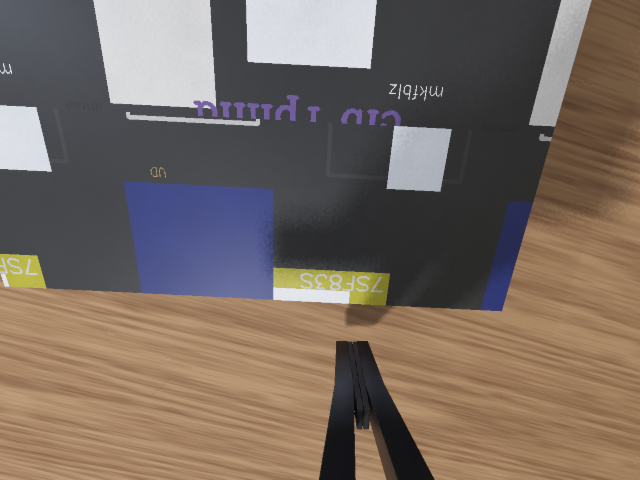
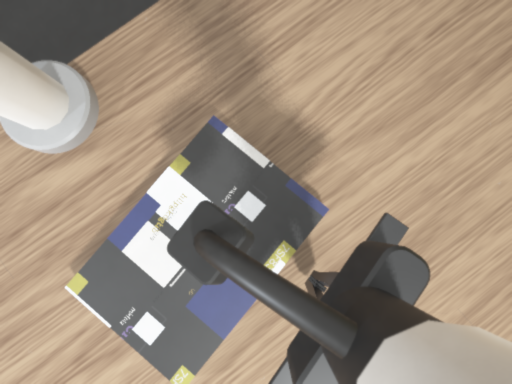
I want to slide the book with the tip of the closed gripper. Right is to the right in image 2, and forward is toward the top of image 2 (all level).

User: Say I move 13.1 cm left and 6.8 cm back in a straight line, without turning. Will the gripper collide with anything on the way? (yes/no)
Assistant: yes
